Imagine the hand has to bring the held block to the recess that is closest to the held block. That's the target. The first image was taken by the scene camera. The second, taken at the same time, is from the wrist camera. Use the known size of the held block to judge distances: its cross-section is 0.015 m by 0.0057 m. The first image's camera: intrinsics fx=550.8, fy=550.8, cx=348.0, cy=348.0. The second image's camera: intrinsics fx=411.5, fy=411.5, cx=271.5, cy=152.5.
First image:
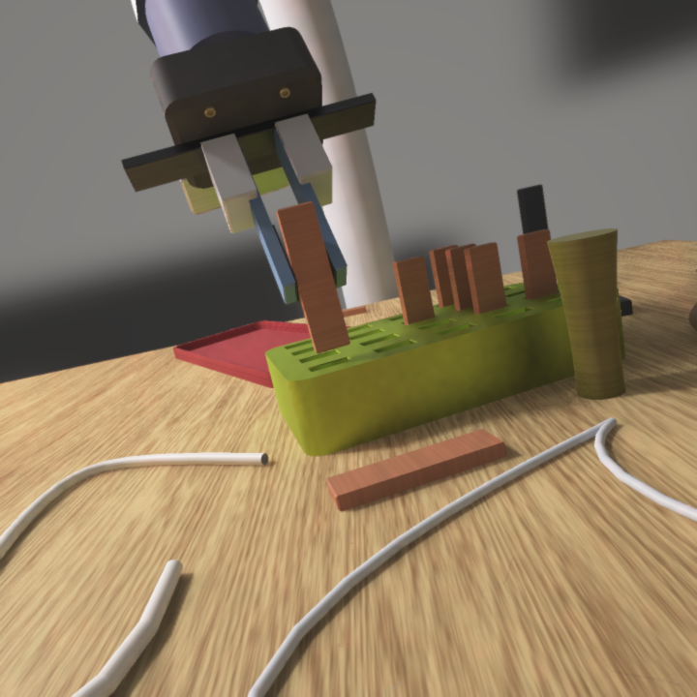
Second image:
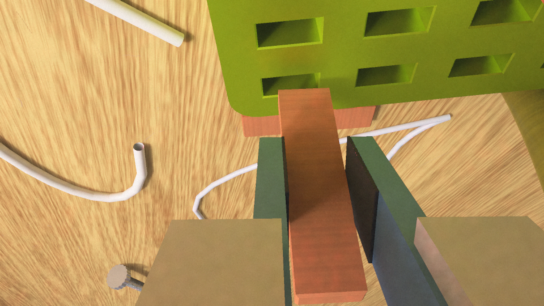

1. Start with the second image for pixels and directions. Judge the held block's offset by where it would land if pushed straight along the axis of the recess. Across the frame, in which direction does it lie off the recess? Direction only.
right
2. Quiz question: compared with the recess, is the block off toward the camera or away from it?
Toward it
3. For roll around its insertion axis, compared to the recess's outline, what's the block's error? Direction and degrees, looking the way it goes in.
Clockwise 3°
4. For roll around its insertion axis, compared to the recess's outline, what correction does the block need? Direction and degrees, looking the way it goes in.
Counterclockwise 3°
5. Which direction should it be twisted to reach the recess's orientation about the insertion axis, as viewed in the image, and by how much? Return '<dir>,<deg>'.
counterclockwise,3
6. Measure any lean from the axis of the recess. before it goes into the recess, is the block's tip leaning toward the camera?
no
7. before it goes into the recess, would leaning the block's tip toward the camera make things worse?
no
